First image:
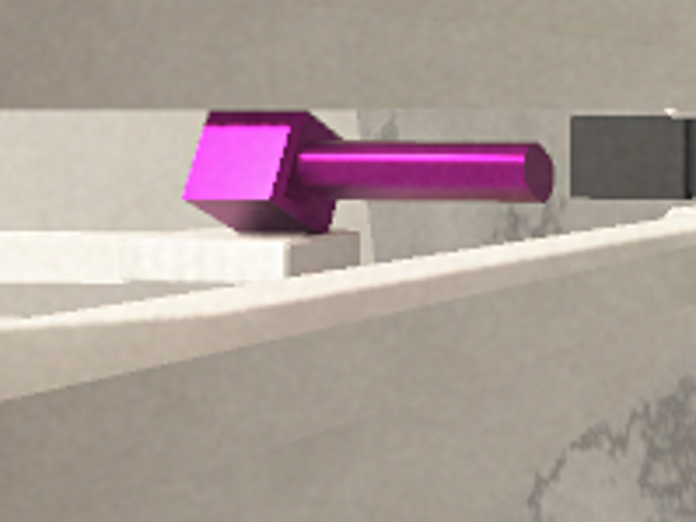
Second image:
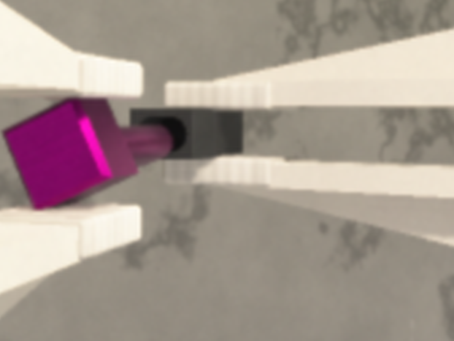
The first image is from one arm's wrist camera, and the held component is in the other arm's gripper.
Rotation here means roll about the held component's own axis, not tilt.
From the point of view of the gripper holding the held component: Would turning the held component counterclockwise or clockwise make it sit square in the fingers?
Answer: Clockwise
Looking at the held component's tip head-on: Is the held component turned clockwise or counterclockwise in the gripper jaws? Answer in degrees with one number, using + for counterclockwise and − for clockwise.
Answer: -25
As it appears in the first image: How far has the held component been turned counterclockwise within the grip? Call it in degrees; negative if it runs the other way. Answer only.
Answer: -25
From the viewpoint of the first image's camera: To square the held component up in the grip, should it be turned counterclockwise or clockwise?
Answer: Counterclockwise
